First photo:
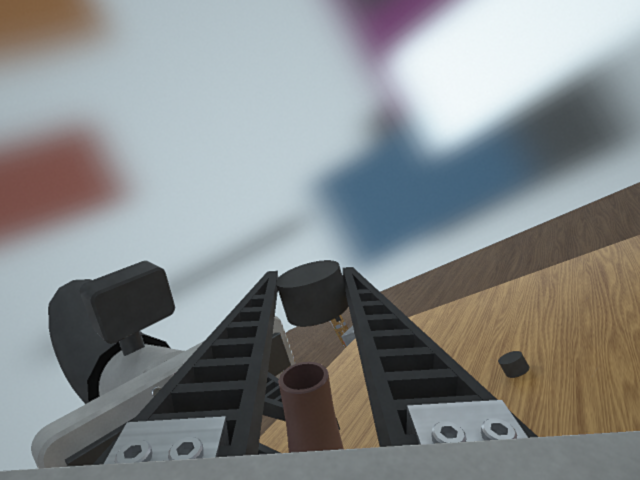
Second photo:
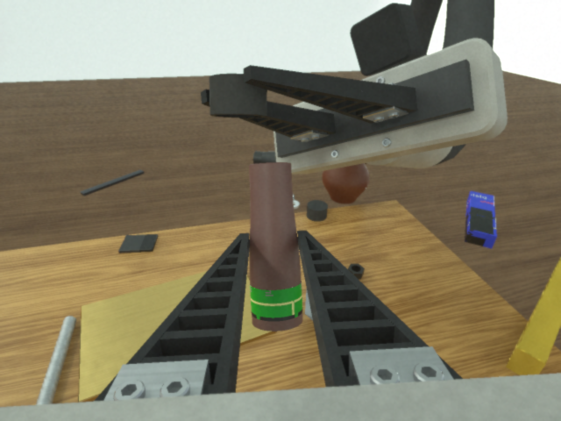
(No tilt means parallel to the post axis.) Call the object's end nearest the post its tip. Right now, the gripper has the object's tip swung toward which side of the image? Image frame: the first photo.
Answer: Right
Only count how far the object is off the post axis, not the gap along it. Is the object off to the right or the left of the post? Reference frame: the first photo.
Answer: It's off to the right.
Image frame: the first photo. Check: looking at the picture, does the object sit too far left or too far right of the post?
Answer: Too far right
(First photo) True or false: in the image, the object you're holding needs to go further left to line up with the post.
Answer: True
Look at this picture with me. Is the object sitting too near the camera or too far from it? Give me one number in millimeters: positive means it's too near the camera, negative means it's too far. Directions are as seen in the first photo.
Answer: -7.8 mm
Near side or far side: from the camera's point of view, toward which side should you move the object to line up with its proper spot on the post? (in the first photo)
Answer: Near side
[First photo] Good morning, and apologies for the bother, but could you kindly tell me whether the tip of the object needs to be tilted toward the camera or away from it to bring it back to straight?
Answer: Away
